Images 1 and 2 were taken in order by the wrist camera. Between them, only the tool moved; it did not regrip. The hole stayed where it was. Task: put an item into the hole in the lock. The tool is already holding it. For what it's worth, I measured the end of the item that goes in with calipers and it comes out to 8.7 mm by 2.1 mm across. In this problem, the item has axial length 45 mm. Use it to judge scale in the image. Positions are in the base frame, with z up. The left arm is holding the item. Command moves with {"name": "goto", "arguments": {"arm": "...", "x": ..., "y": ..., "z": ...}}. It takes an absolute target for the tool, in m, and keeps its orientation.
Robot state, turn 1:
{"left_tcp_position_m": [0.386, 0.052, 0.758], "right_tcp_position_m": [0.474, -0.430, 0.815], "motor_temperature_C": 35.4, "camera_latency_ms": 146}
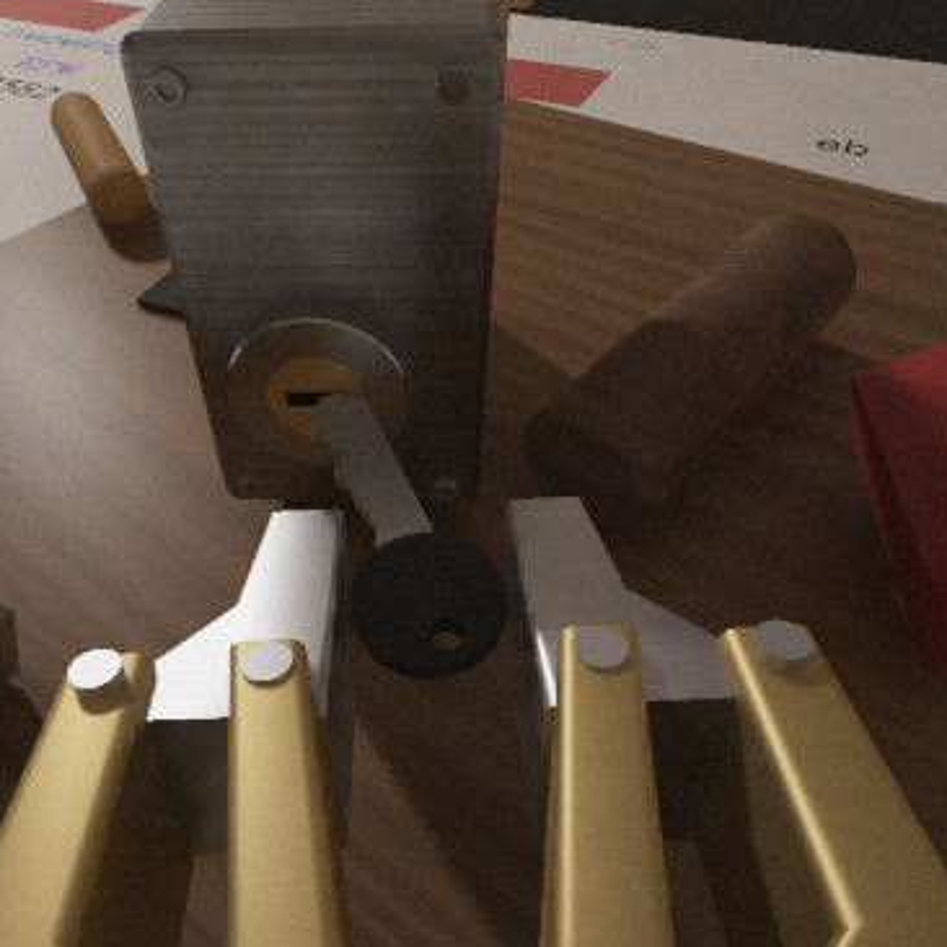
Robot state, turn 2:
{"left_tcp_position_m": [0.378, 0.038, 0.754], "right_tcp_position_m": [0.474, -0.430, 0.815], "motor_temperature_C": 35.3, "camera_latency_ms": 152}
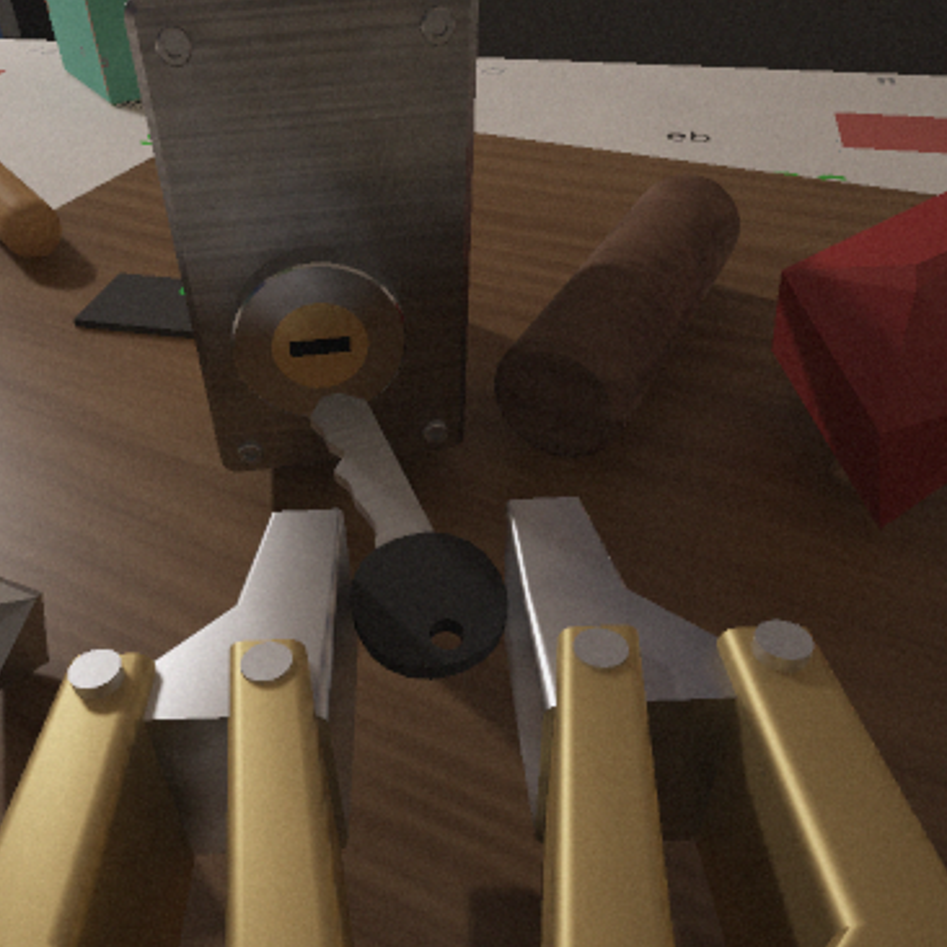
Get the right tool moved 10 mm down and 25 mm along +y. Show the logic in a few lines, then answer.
Now at [0.474, -0.430, 0.815]
Move by [0.000, 0.025, -0.010]
x: 0.474 + 0.000 = 0.474
y: -0.430 + 0.025 = -0.405
z: 0.815 - 0.010 = 0.805
Answer: {"name": "goto", "arguments": {"arm": "right", "x": 0.474, "y": -0.405, "z": 0.805}}

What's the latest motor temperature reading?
35.3 C
